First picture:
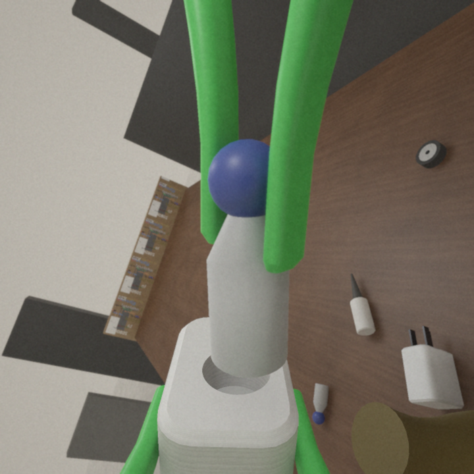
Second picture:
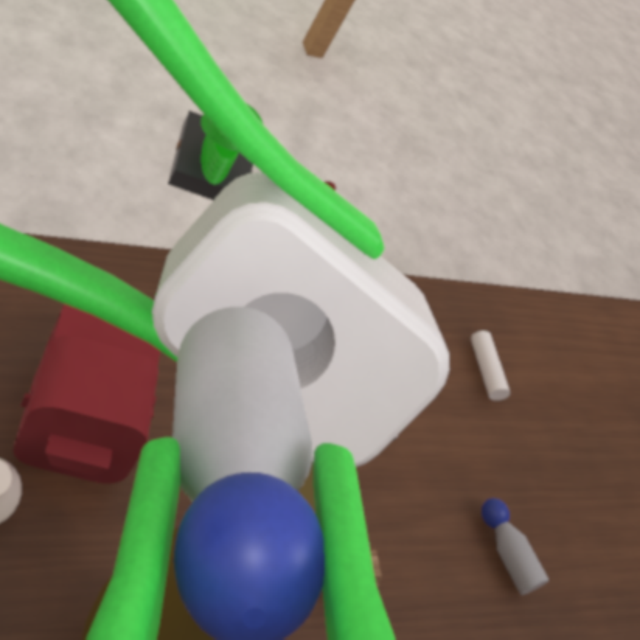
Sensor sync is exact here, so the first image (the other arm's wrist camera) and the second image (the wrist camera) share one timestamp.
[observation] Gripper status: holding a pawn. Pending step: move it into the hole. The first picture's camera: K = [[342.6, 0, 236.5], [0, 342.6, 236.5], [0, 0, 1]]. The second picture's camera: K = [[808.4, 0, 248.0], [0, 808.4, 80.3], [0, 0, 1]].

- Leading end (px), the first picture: (249, 354)
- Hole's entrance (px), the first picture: (236, 369)
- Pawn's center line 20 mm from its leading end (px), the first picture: (248, 255)
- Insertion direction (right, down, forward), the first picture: [-0.03, 0.95, 0.31]
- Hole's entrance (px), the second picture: (281, 343)
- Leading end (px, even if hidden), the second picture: (235, 358)
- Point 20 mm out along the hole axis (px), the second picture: (285, 431)
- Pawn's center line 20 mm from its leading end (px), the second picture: (242, 458)
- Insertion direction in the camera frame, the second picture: [0.02, -0.18, 0.98]
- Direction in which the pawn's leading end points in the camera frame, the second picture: [-0.05, -0.17, 0.98]
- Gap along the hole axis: 8 mm
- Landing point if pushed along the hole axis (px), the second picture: (237, 326)
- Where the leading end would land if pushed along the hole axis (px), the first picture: (247, 390)
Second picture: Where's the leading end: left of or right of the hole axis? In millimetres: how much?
6 mm left
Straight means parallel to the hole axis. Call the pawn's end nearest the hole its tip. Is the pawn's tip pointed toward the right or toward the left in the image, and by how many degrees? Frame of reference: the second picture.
Toward the left, 4°
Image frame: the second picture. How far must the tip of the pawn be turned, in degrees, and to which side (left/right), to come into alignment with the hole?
4 degrees, right
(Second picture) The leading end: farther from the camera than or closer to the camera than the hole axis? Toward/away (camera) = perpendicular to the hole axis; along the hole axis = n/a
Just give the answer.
Closer
